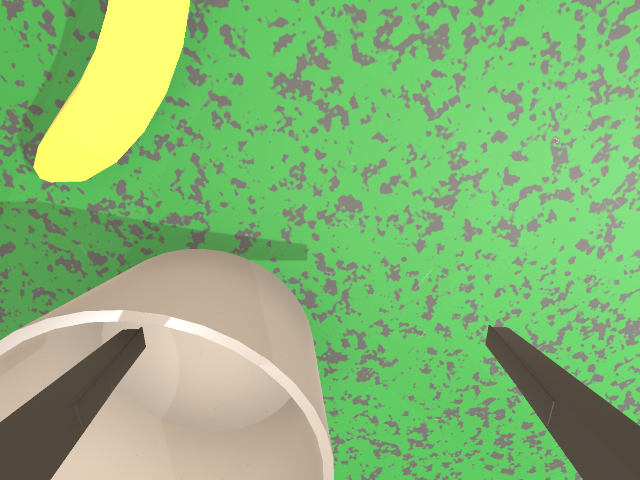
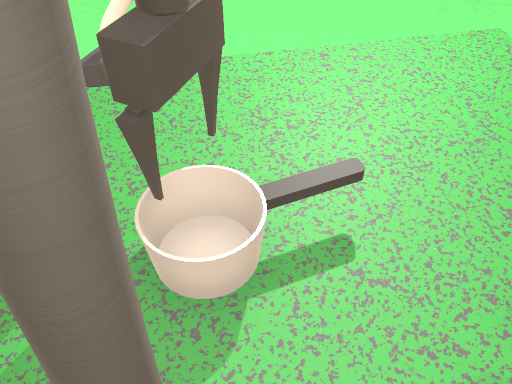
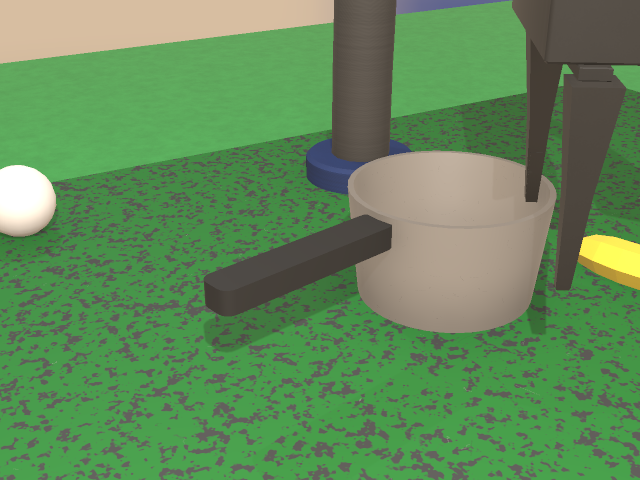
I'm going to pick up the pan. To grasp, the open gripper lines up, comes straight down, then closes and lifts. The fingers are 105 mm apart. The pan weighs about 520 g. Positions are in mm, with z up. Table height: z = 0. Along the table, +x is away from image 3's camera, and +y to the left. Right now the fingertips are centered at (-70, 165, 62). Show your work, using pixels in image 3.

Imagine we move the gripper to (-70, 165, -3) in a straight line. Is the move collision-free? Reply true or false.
Path of the gripper's tip: (544, 240) to (532, 342)
Height above the table: 62 mm to -3 mm
After 45 mm, a finger hits the pan at (529, 268).
Answer: false
